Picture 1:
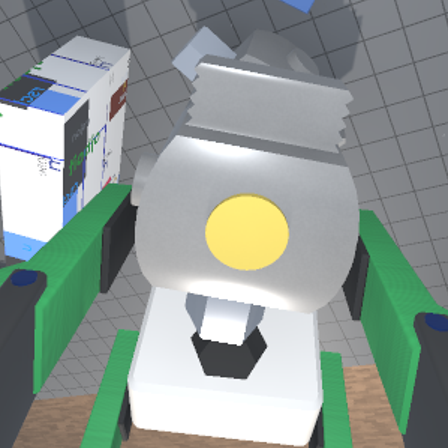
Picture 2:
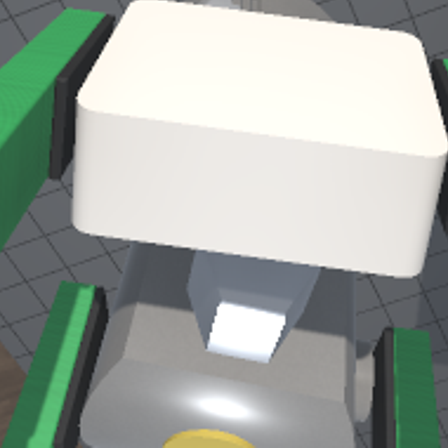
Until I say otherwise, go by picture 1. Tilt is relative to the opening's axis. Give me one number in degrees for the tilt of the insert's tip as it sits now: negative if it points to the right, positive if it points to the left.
+5.4°
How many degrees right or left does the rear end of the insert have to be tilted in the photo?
5.4° left.
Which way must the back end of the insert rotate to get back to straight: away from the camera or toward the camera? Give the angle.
Toward the camera, 16.1°
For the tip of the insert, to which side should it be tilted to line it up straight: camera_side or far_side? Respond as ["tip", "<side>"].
["tip", "far_side"]
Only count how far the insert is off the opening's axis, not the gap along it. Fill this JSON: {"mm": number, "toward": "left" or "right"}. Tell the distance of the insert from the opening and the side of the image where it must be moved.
{"mm": 3, "toward": "right"}
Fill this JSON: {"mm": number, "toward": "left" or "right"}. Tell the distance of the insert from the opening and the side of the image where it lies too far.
{"mm": 3, "toward": "left"}
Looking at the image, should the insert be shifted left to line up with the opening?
No
